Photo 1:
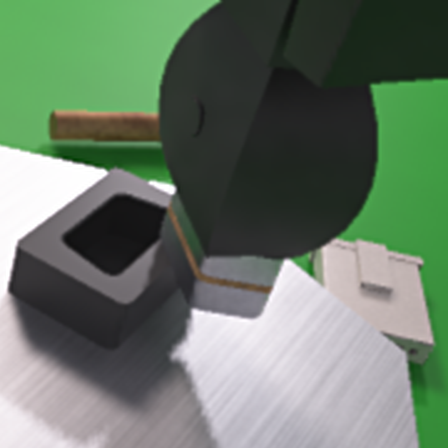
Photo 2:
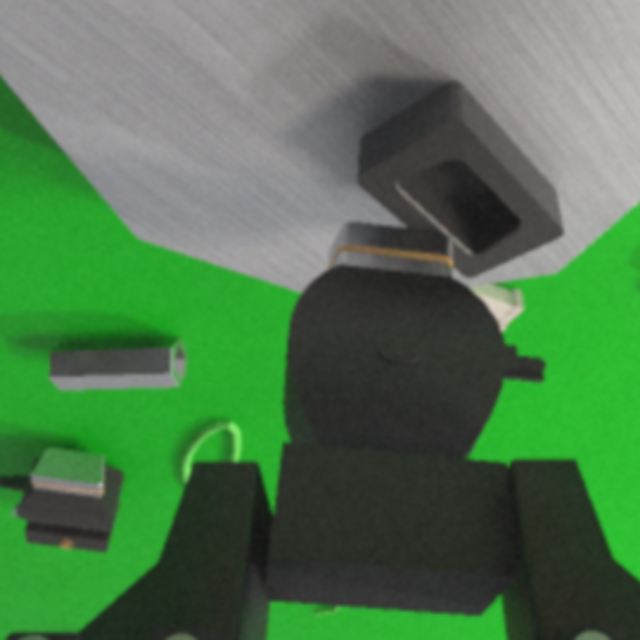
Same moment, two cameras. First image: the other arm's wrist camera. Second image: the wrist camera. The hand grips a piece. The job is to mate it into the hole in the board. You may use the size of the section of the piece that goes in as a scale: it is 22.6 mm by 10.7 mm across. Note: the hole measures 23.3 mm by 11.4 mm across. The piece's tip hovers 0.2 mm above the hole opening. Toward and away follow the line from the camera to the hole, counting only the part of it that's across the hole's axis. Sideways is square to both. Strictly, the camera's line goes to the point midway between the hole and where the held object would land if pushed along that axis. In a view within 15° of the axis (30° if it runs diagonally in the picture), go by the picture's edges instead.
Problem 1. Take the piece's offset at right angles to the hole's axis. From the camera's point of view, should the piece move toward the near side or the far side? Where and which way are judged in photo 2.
Toward the near side.
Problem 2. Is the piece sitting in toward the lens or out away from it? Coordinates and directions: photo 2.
out
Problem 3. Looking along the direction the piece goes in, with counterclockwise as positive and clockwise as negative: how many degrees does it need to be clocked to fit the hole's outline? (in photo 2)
-42°
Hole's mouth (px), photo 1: [120, 229]
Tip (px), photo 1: [205, 272]
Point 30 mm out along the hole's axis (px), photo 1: [166, 67]
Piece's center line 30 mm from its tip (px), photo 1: [264, 106]
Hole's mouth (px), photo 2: [463, 208]
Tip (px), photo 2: [392, 245]
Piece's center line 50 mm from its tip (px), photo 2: [385, 527]
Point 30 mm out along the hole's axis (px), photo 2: [473, 361]
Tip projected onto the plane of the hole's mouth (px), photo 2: [392, 244]
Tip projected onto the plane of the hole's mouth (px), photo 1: [205, 272]
